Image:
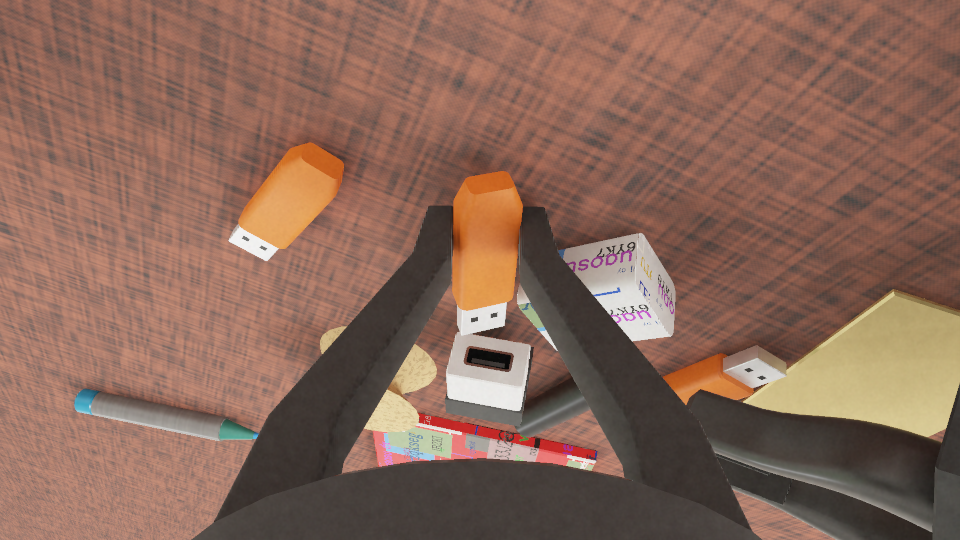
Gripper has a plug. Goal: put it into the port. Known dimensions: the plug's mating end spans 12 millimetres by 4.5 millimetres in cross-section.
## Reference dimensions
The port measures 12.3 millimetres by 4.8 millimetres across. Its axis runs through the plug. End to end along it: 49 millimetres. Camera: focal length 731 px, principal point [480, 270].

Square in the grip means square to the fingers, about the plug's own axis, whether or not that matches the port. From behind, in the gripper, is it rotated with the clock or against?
against

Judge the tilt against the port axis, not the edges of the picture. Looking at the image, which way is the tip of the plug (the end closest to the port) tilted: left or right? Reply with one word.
left

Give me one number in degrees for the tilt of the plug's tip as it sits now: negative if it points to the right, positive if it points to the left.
+2.0°

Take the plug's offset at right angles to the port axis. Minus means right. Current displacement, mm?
2.3 mm

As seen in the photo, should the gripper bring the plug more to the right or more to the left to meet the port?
It should bring it more to the right.

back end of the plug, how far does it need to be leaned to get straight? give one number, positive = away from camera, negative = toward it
-7.3°

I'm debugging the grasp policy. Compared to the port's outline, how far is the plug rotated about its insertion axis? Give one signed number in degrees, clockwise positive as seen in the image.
-29.1°

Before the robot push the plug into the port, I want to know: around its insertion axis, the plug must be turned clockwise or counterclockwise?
Clockwise
